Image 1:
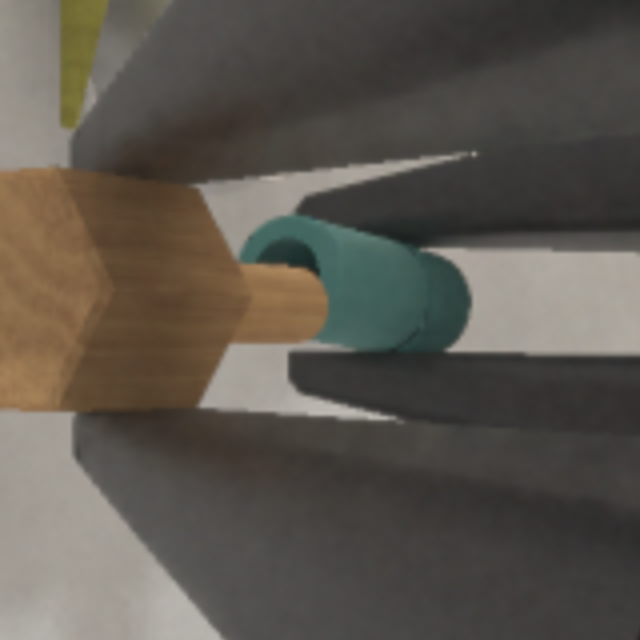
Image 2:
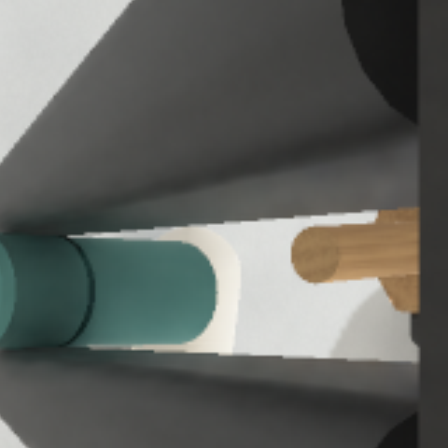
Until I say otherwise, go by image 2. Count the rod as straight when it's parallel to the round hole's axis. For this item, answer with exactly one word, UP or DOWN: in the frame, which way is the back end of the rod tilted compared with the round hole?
UP
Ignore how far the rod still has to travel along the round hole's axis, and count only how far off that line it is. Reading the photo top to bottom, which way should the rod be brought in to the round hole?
Toward the bottom
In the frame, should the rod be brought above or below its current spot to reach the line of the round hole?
Below
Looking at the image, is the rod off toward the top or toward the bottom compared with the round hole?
It's off toward the top of the image.
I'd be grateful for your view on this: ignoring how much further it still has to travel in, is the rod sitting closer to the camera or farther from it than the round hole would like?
closer
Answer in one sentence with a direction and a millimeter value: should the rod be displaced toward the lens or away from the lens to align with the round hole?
It should be displaced 6.9 mm away from the lens.
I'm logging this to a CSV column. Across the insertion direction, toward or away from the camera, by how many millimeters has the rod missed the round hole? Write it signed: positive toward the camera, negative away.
6.9
